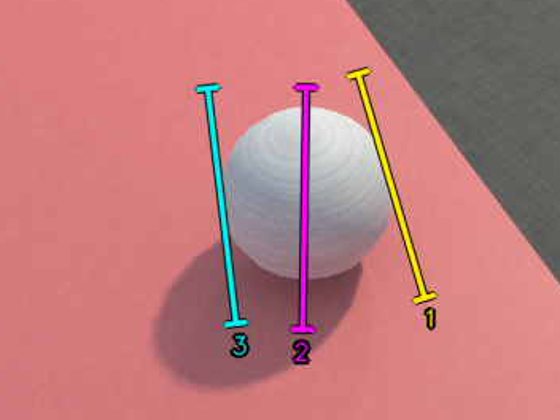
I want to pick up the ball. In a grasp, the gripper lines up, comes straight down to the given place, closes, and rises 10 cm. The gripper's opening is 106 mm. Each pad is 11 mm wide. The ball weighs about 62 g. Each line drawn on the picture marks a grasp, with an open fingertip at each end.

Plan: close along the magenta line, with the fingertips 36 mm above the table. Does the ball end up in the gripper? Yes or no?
Yes
